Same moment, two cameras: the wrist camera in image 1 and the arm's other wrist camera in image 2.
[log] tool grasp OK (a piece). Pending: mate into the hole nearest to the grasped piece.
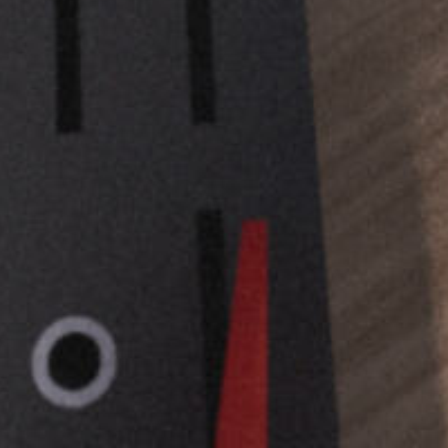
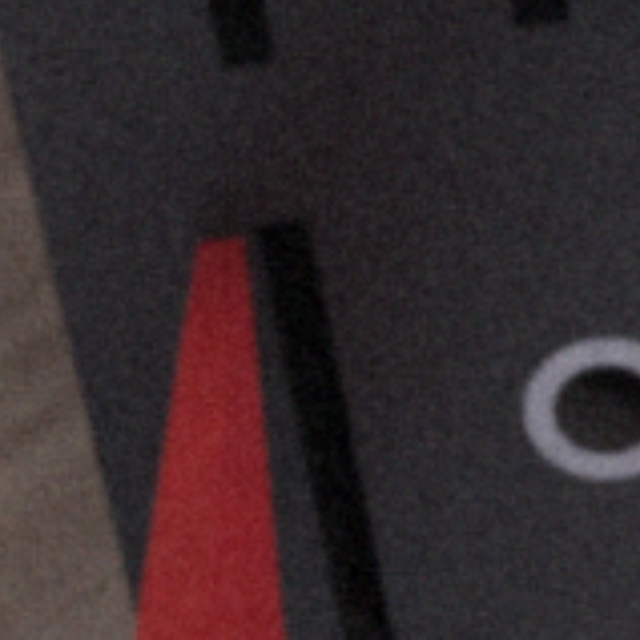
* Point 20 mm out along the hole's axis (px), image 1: (214, 375)
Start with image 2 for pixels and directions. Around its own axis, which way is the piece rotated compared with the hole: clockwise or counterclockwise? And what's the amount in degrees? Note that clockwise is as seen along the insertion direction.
Clockwise, 4°
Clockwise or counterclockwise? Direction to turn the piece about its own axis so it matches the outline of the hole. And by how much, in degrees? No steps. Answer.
Counterclockwise, 4°
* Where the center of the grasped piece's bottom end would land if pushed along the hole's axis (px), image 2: (252, 450)
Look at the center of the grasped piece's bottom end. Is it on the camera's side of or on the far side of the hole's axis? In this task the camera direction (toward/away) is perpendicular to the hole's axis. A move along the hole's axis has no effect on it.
Far side
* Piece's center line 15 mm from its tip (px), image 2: (238, 630)
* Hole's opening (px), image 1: (216, 348)
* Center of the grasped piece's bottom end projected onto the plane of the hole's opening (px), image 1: (254, 347)
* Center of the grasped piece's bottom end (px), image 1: (255, 353)
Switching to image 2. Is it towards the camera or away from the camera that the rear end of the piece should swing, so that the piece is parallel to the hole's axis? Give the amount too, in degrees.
Away, 17°
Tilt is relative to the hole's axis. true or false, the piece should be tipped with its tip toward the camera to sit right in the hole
true
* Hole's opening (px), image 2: (328, 444)
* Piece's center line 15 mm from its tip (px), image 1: (250, 417)
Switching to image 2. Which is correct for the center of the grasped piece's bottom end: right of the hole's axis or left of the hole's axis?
Left
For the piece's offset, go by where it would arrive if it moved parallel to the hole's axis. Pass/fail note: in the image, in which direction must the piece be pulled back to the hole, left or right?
Right
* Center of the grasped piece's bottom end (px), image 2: (247, 506)
